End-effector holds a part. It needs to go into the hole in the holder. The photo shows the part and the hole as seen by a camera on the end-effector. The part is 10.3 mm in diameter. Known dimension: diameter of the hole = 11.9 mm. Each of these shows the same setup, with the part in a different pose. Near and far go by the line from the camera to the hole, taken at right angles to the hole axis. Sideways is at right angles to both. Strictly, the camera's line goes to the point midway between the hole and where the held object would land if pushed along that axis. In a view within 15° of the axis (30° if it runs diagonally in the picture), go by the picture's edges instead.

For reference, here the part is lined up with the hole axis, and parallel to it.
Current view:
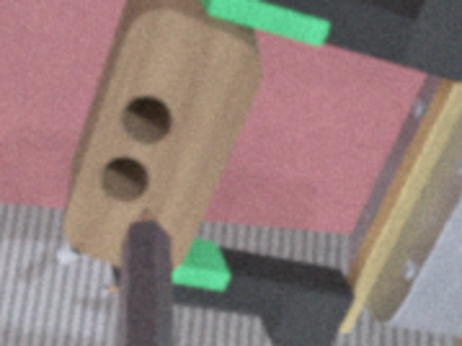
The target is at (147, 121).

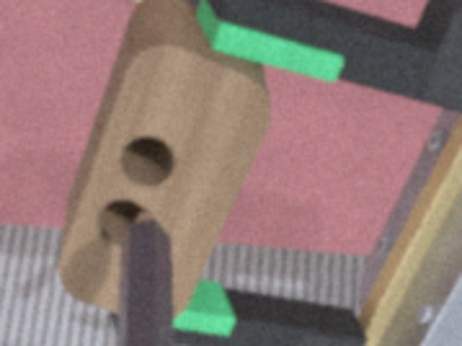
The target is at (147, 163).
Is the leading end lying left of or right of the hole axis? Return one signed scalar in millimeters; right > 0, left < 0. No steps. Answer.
0
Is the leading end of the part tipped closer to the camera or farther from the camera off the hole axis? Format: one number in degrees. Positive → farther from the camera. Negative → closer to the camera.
0
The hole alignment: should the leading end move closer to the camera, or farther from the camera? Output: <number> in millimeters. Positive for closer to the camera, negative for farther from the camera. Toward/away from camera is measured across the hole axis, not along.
0

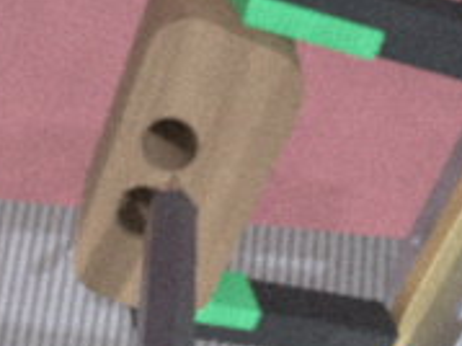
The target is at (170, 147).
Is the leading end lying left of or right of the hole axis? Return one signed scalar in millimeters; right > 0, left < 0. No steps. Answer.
1
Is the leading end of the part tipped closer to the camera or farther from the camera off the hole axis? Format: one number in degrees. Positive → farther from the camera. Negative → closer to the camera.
-2
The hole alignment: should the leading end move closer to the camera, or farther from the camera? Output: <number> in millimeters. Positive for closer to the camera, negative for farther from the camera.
2

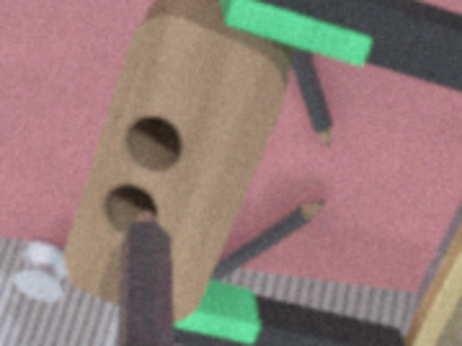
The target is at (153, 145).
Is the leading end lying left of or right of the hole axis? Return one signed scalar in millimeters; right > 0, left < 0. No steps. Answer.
4
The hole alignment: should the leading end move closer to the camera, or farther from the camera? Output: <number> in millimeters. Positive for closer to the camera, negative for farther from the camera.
9

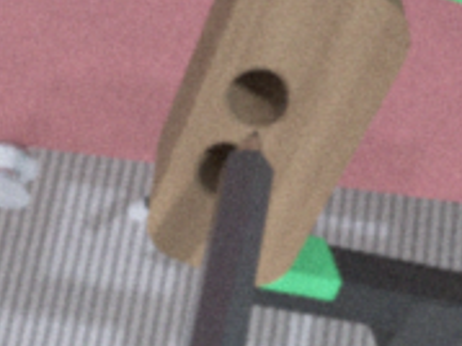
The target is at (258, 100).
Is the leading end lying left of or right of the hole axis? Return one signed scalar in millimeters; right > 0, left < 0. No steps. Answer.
-1
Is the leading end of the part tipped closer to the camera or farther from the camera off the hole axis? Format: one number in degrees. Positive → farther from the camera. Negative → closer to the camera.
-5
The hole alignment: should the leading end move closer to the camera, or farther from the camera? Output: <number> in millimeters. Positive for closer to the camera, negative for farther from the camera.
6

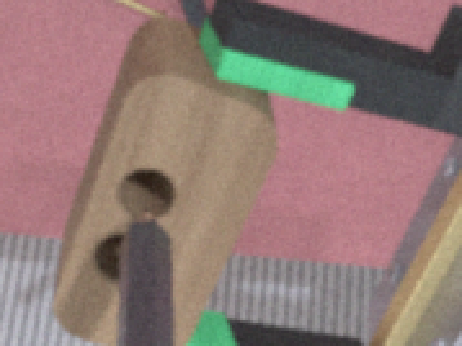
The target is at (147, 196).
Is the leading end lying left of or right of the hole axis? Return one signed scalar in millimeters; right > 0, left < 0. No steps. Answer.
0
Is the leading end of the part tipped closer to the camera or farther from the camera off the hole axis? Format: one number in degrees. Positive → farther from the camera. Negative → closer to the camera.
0
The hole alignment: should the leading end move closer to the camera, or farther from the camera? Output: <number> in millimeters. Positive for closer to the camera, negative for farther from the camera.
0

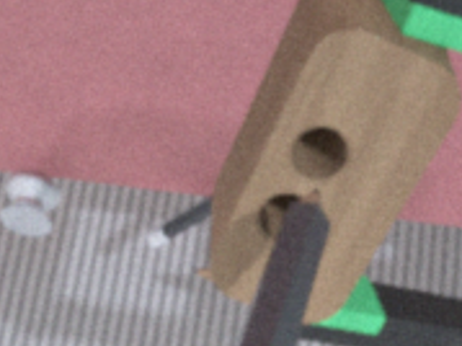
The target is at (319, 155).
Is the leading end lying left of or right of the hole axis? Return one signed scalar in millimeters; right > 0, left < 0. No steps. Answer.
-2
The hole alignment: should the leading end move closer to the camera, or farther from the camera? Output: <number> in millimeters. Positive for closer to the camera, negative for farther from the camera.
2

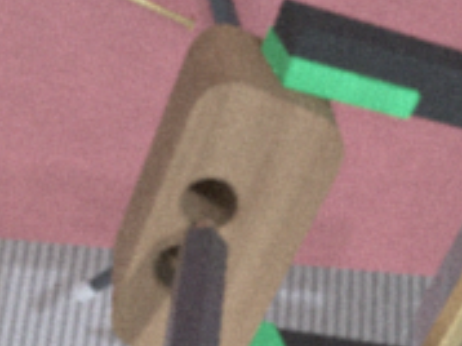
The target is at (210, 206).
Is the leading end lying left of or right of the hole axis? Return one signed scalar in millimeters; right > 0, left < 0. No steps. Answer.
-1
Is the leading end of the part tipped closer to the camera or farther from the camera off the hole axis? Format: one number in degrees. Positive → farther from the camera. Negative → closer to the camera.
1
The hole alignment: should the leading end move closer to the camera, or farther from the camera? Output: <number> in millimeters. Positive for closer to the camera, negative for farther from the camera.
1
